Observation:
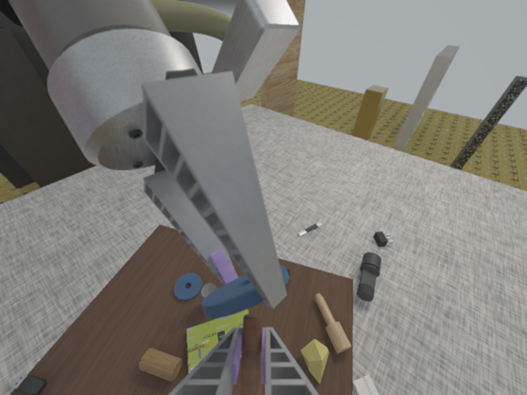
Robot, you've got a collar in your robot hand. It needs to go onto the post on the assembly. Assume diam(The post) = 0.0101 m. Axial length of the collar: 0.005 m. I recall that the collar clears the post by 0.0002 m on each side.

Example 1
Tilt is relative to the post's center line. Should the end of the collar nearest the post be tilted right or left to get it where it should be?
left
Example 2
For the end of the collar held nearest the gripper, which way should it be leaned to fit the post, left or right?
right
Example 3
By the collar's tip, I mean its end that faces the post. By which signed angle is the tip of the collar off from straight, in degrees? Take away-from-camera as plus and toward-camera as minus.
+9°
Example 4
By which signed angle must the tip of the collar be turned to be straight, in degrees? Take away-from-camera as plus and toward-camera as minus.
-9°
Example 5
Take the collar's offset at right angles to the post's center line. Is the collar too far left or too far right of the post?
left
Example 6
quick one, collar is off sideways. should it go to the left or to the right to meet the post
to the right
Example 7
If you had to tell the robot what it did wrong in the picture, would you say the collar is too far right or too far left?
I'd say it's too far left.
